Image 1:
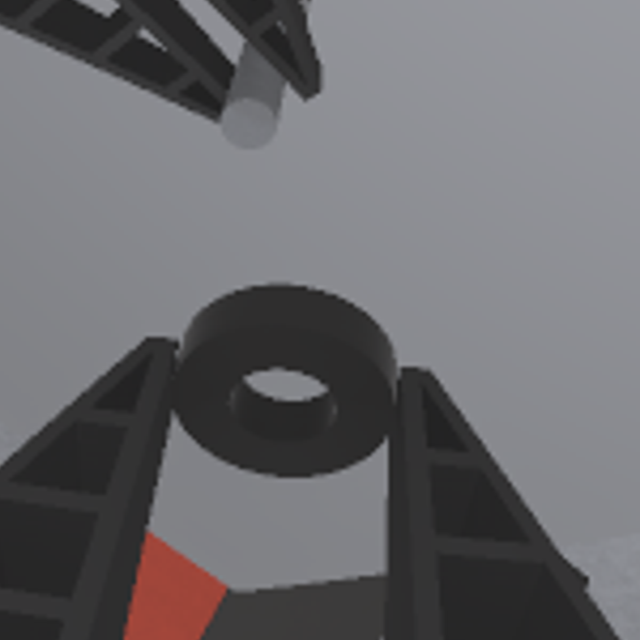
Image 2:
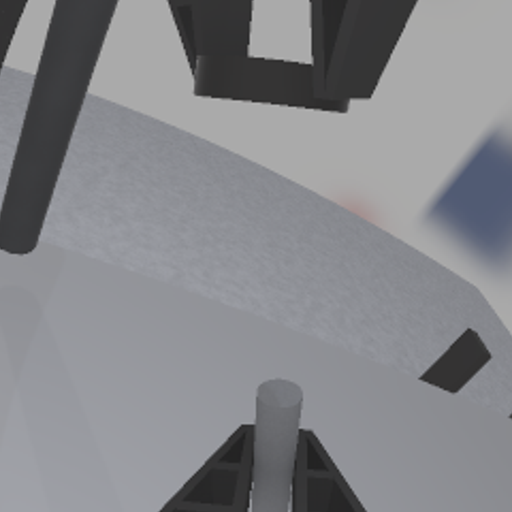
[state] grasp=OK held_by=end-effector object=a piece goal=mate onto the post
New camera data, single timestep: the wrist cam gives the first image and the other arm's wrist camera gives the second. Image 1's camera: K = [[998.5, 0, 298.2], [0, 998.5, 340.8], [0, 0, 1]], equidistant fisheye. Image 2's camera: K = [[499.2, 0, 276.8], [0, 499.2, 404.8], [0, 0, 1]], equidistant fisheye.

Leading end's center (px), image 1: [288, 365]
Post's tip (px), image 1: [248, 124]
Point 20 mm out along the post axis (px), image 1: [236, 173]
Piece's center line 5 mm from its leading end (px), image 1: [284, 389]
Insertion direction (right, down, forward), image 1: [0.07, -0.63, 0.77]
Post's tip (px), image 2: [279, 392]
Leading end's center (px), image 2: [270, 101]
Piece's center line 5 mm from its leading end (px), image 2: [273, 79]
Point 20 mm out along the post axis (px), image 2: [285, 323]
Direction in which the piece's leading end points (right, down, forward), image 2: [-0.13, 0.80, 0.59]
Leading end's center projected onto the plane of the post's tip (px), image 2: [256, 362]
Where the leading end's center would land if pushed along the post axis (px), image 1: [313, 150]
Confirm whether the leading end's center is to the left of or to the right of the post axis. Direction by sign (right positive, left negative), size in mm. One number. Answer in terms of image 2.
-7
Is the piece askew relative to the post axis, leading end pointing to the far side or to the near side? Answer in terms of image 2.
Near side
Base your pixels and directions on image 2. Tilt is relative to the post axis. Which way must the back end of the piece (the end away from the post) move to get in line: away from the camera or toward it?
Toward it
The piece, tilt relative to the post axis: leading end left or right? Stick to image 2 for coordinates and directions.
Left
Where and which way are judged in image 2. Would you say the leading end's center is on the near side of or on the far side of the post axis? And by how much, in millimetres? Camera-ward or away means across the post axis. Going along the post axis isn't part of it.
Far side, 13 mm
